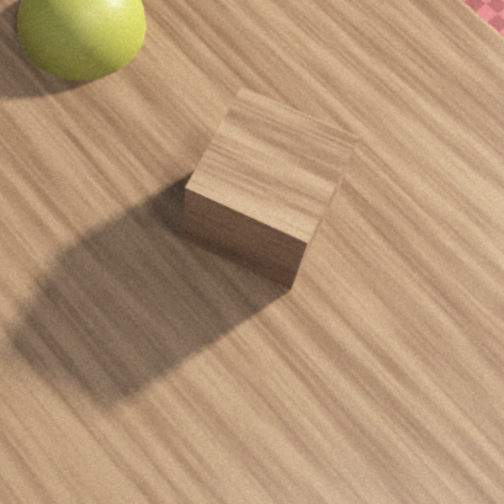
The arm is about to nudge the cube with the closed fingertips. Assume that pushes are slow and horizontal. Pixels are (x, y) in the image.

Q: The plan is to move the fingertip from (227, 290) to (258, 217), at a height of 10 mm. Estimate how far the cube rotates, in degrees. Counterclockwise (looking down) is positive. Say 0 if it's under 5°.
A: 0
